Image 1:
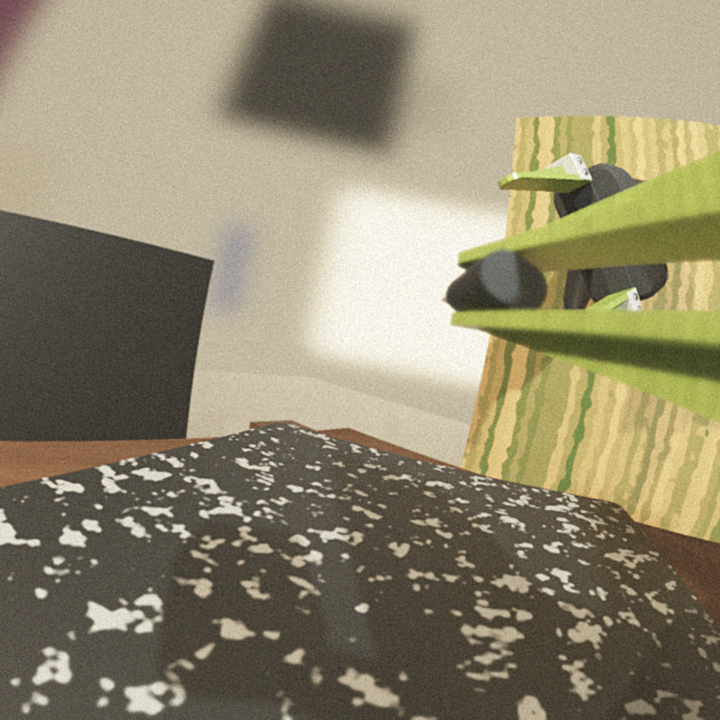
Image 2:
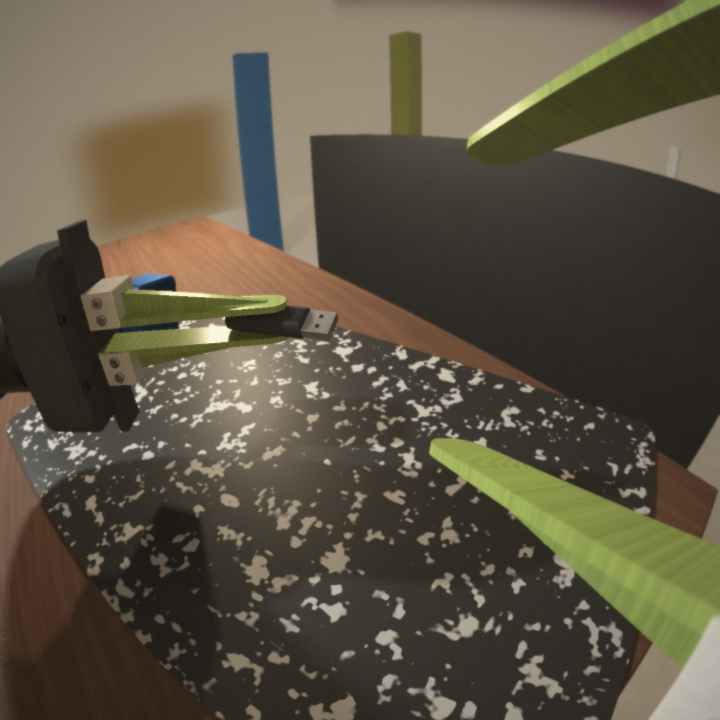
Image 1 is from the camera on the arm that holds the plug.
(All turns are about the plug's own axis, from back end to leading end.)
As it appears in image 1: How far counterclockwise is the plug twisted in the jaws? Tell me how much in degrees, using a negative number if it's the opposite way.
-23
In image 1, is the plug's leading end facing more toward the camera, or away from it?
Away
